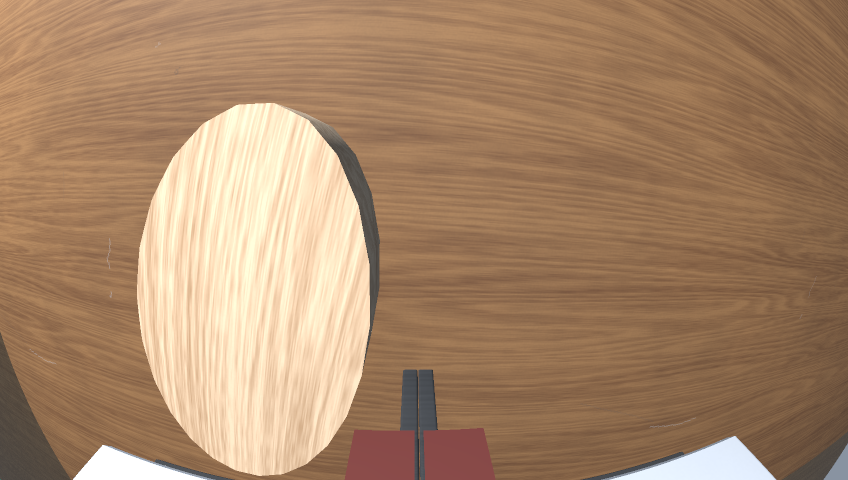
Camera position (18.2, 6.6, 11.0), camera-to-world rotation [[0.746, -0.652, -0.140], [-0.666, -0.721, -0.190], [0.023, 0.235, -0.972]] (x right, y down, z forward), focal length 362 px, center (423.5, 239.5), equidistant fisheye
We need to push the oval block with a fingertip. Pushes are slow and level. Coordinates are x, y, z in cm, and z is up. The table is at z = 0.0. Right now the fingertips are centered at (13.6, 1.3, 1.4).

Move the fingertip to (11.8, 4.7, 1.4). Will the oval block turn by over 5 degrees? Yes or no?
No
